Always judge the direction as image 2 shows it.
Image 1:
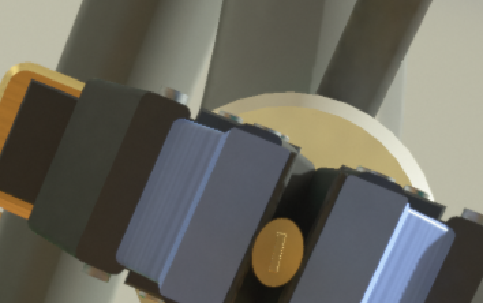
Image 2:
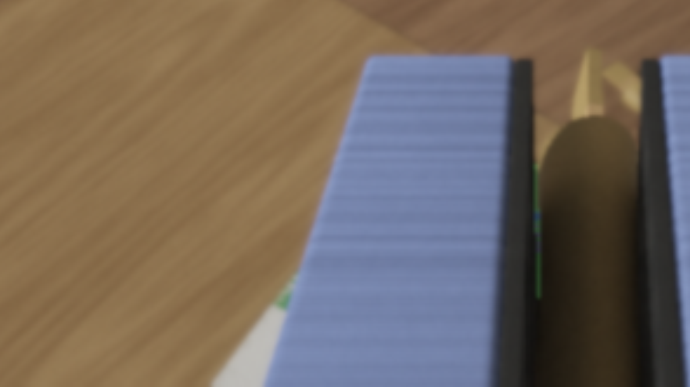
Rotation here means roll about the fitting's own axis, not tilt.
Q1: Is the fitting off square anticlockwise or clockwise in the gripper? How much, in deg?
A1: 11.0 deg clockwise

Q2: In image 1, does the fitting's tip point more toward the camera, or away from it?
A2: Toward
